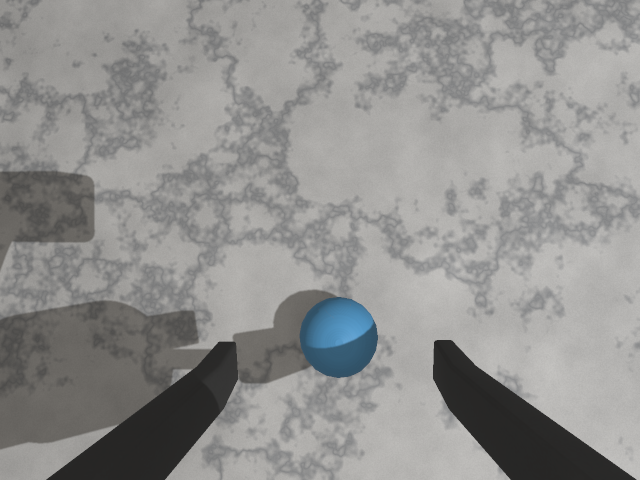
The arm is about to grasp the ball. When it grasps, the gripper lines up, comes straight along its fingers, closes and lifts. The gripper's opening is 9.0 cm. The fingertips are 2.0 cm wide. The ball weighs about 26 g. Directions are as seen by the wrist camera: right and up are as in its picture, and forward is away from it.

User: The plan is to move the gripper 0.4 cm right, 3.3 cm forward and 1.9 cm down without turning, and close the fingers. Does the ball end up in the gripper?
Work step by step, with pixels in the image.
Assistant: Open fingertips: (259, 376) and (422, 375)
Their height above the table: 2.4 cm
Way in: clear.
The fingers overlap it by 1.2 cm from their tips.
They meet a corner or a slope.
That's too steep for friction to hold.
Answer: No

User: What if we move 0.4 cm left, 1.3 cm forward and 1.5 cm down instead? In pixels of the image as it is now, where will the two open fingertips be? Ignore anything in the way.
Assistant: (235, 381) and (417, 381)

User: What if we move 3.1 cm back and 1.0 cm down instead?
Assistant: (218, 414) and (459, 415)
